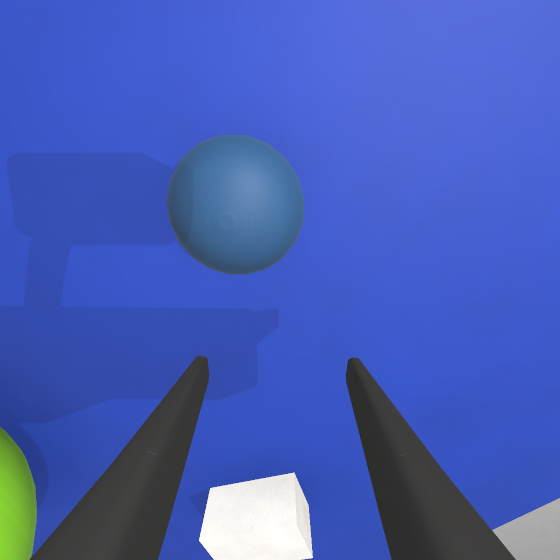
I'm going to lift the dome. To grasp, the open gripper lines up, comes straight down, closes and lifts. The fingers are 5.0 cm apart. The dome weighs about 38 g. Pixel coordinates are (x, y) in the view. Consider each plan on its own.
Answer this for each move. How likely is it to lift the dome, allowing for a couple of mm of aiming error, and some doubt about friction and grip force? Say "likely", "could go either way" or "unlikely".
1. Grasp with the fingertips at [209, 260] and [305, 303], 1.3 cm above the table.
unlikely
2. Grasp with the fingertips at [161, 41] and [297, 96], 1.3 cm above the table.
unlikely
